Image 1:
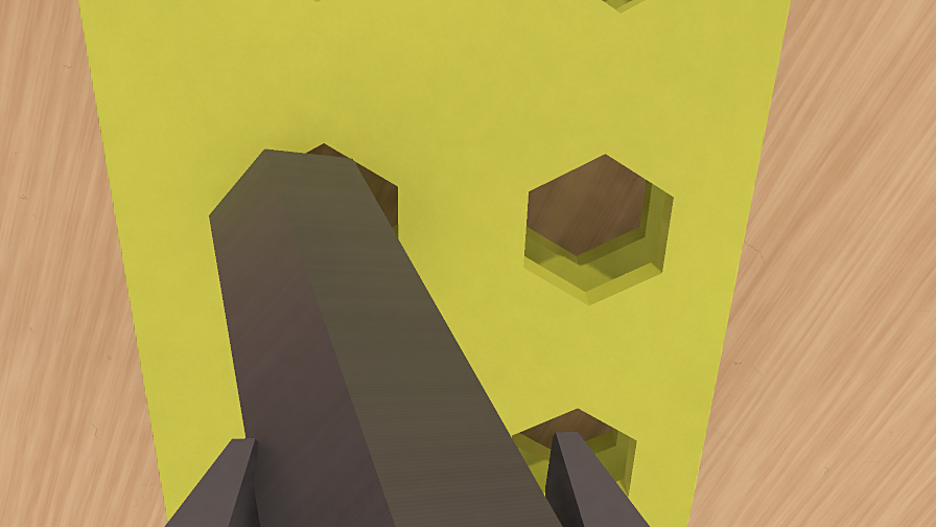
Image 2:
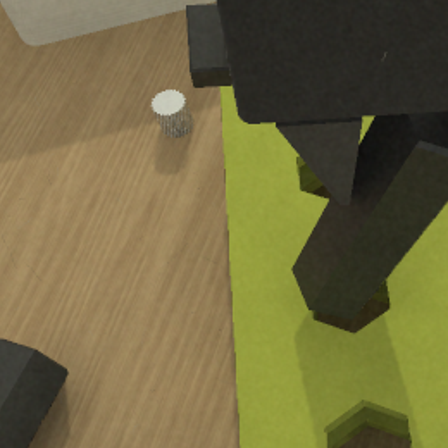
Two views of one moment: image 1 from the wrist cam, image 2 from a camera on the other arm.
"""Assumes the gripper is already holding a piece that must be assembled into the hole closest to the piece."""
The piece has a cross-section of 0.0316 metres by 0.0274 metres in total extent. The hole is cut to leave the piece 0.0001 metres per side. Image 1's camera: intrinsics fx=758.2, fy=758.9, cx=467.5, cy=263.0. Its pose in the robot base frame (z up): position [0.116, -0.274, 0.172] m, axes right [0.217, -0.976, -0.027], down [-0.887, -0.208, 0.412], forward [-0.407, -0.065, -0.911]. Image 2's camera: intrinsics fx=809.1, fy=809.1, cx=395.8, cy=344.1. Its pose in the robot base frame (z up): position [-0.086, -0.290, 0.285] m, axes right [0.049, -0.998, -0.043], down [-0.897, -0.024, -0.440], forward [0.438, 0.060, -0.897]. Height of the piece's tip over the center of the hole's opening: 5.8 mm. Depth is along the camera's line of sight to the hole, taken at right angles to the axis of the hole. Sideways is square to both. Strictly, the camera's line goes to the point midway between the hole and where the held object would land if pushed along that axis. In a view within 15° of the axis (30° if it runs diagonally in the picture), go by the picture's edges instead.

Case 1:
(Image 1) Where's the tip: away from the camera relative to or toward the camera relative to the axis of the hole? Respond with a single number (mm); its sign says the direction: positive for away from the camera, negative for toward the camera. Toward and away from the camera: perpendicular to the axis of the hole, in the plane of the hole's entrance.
0
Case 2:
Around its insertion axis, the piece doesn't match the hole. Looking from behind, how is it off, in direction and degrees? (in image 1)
Counter-clockwise by 18°
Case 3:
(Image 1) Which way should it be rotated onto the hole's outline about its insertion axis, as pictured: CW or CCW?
CW
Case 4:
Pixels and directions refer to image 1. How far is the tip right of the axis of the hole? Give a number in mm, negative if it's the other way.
-5
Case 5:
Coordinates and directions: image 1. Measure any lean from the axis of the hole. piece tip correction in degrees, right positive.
23
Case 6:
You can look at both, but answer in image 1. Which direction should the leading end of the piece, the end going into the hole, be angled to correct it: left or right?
right
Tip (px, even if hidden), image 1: [296, 218]
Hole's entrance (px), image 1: [327, 222]
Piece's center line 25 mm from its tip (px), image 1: [322, 289]
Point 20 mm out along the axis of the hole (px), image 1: [305, 265]
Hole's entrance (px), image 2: [349, 294]
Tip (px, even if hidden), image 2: [334, 281]
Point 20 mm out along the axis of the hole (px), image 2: [343, 264]
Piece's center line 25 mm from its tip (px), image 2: [355, 249]
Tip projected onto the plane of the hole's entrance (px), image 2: [335, 289]
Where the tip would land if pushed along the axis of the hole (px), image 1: [303, 208]
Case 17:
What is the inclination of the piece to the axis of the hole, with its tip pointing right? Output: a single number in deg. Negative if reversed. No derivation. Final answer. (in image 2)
-21
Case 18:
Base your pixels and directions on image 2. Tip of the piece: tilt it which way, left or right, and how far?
21° to the right
